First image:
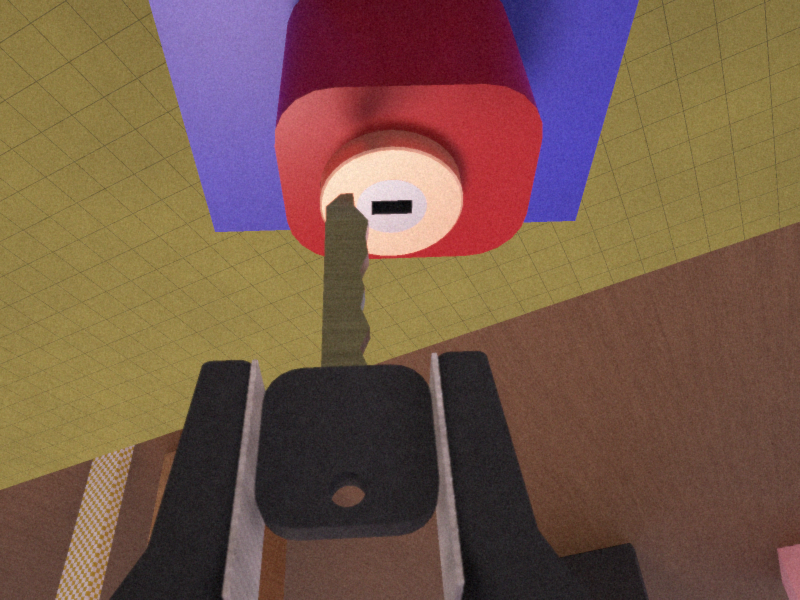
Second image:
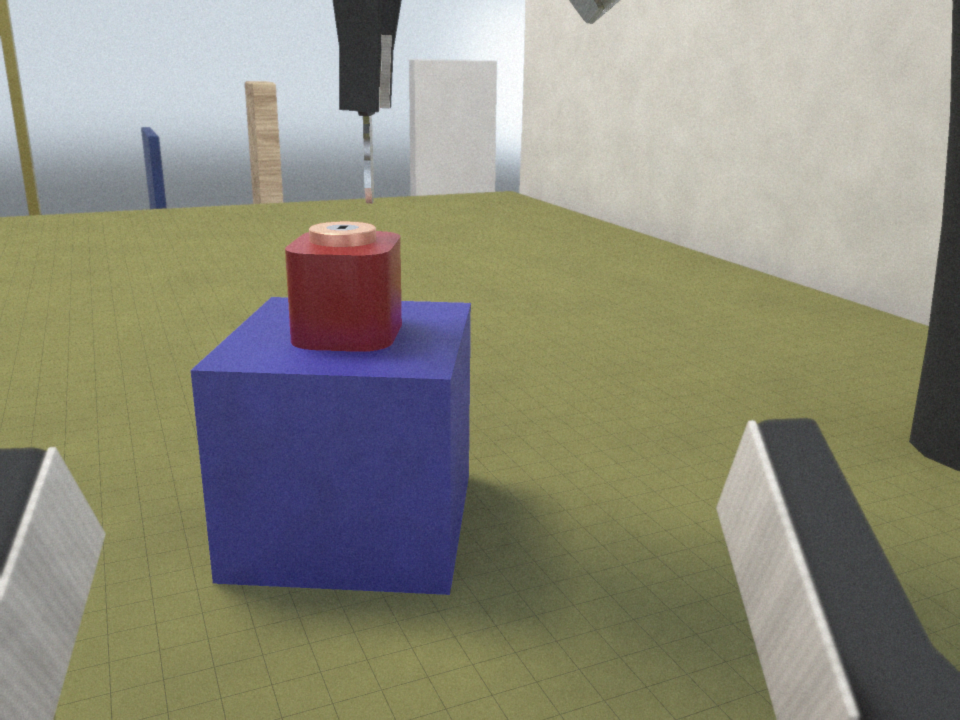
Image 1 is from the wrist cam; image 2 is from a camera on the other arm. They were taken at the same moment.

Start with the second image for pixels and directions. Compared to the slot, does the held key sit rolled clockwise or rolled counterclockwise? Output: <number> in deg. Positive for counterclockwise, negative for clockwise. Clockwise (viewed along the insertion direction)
0
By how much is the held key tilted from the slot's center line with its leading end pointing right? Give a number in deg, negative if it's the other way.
0
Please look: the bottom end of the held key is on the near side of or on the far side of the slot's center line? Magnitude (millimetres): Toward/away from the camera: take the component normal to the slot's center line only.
Far side, 5.4 mm
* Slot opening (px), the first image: [391, 207]
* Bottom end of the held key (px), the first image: [347, 199]
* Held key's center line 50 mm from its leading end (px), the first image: [348, 501]
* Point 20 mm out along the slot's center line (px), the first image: [397, 291]
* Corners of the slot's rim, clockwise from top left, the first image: [371, 200], [412, 199], [412, 213], [371, 214]
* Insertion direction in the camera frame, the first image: [-0.05, -0.76, 0.64]
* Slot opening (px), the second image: [342, 227]
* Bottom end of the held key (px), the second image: [369, 203]
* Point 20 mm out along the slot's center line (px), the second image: [340, 175]
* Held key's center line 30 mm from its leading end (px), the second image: [367, 124]
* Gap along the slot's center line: 8.4 mm
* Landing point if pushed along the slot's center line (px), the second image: [370, 224]
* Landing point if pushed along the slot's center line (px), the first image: [347, 166]
